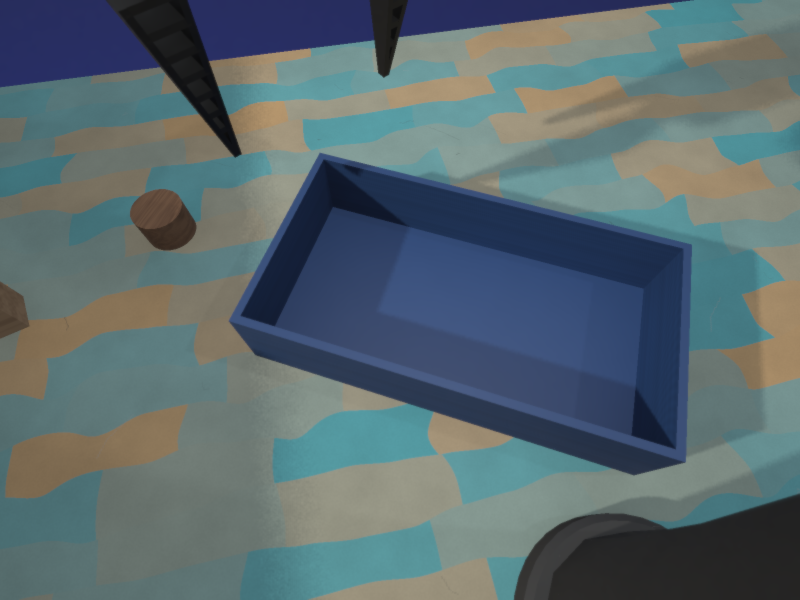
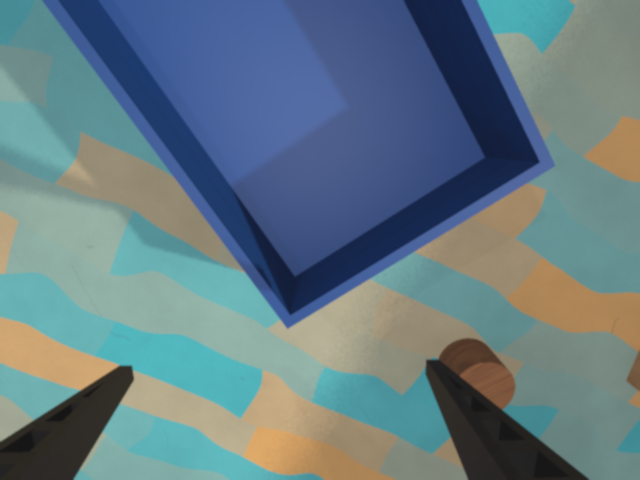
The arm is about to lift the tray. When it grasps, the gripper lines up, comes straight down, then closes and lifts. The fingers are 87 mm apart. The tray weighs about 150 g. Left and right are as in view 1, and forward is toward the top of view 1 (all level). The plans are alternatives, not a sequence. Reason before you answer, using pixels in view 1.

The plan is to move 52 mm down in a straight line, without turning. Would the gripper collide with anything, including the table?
Path of the gripper's tip: [314, 111] to [327, 181]
Height above the table: 75 mm to 23 mm
Nothing is in the way.
Answer: No.

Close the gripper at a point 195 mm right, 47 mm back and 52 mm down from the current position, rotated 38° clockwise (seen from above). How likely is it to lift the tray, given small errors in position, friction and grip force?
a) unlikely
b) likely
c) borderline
Open fingertips: [590, 249] and [742, 246]
Their height above the table: 23 mm
Way in: a finger hits the tray at [599, 228].
Answer: a

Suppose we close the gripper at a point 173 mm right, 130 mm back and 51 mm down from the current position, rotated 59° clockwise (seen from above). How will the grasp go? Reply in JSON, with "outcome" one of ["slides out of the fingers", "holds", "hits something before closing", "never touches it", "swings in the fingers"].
Open fingertips: [578, 361] and [766, 420]
Their height above the table: 25 mm
Way in: clear.
The fingers overlap it by 20 mm from their tips.
Width at the pads: 3 mm
Once gripped, the pads press on it head-on.
Weight: about 150 g
Center of mass: [463, 308], 102 mm horizontally from the middle of where it's gripped
The pads can hold that.
Answer: {"outcome": "holds"}

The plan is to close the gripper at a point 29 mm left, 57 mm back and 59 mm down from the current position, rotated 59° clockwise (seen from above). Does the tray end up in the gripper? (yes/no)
Open fingertips: [202, 245] and [342, 288]
Their height above the table: 16 mm
Way in: clear.
The fingers overlap it by 29 mm from their tips.
Width at the pads: 3 mm
Once gripped, the pads press on it head-on.
Weight: about 150 g
Center of mass: [463, 308], 100 mm horizontally from the middle of where it's gripped
The pads can hold that.
Answer: yes

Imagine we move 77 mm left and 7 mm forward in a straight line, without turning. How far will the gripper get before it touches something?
Path of the gripper's tip: [314, 111] to [166, 100]
Height above the table: 75 mm to 75 mm
Nothing is in the way.
Answer: All the way

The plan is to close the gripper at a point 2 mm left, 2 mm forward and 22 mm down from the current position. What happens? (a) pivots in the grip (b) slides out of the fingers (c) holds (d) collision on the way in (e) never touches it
Open fingertips: [249, 180] and [379, 107]
Their height above the table: 53 mm
Way in: clear.
Between the pads: nothing. They close 8 mm short of it.
Answer: e
